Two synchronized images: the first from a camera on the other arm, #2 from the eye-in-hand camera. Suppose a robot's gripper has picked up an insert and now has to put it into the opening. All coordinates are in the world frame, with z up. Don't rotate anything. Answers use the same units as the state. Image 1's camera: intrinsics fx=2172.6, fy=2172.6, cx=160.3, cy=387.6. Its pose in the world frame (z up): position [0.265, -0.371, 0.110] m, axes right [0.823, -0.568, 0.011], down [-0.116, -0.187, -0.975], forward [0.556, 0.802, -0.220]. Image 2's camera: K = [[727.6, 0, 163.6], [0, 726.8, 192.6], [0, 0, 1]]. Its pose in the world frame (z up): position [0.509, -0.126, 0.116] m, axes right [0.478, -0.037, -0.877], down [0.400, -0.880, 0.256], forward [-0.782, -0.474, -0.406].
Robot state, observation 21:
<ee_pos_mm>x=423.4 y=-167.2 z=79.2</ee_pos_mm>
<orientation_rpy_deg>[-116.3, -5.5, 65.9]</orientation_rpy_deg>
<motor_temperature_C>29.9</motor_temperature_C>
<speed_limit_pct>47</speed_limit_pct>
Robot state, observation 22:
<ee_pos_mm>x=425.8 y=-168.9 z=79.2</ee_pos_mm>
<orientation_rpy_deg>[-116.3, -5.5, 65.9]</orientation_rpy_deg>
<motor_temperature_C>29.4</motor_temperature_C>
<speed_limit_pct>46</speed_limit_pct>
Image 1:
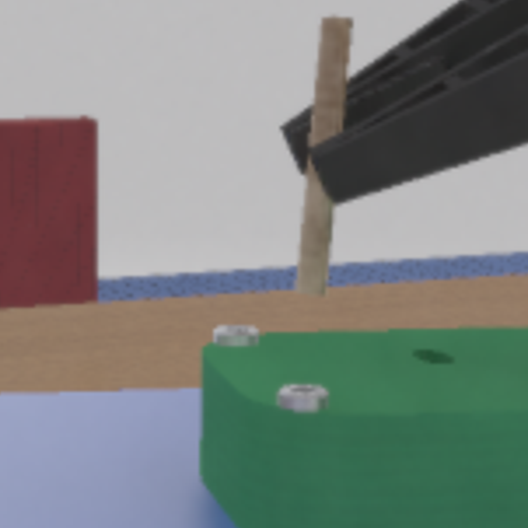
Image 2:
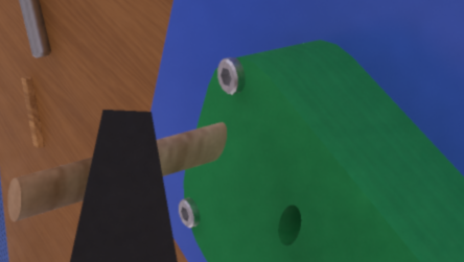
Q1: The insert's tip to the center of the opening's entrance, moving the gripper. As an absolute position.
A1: x=435.3 y=-180.6 z=72.5
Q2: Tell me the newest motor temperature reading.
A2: 29.4 C
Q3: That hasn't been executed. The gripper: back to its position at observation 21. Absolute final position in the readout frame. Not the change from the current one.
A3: x=423.4 y=-167.2 z=79.2
